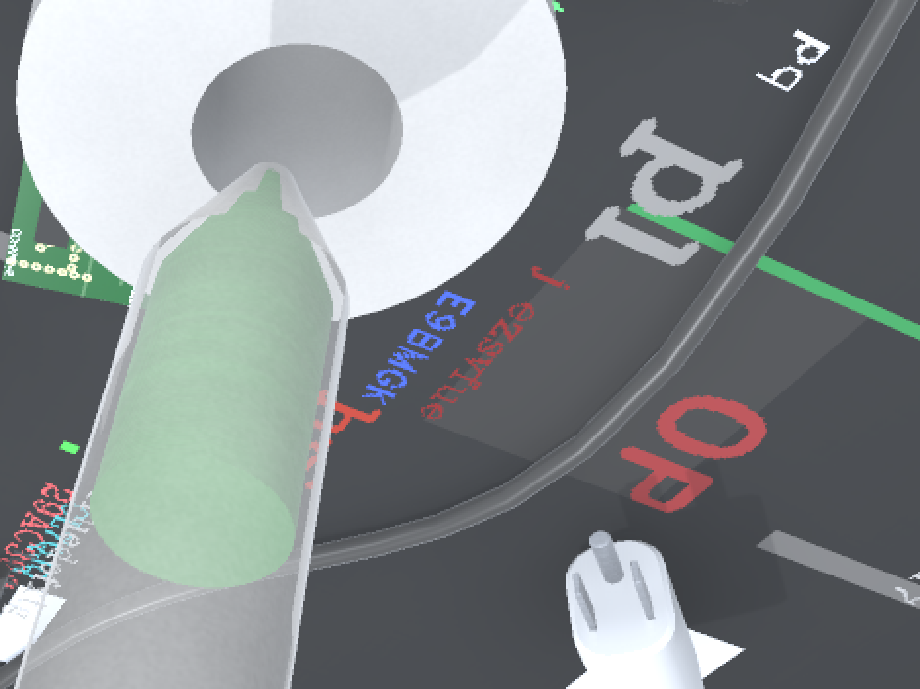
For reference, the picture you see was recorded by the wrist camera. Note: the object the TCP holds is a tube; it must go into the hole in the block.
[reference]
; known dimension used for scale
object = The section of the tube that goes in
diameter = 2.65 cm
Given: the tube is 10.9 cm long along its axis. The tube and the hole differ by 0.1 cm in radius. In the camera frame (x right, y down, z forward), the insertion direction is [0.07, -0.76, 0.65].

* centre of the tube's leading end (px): [269, 182]
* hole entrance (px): [296, 136]
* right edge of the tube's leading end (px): [294, 184]
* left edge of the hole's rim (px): [191, 137]
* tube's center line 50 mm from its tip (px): [207, 453]
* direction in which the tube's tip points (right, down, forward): [0.20, -0.75, 0.64]
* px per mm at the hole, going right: 7.5
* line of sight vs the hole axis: 36 degrees
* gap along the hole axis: 5.0 mm
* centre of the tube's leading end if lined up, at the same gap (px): [296, 159]
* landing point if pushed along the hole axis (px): [270, 159]

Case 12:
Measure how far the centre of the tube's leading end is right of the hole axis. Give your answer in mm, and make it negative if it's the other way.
-3.5

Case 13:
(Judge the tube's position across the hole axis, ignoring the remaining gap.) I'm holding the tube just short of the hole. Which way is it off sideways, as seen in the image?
Left.

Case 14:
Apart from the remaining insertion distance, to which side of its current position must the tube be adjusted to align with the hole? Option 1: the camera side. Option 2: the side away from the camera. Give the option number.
1

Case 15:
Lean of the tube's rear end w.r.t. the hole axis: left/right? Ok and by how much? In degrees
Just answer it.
left, 7 degrees

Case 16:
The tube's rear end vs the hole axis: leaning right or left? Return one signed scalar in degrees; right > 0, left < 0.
-7

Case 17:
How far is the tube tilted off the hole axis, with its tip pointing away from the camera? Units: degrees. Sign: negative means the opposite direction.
1
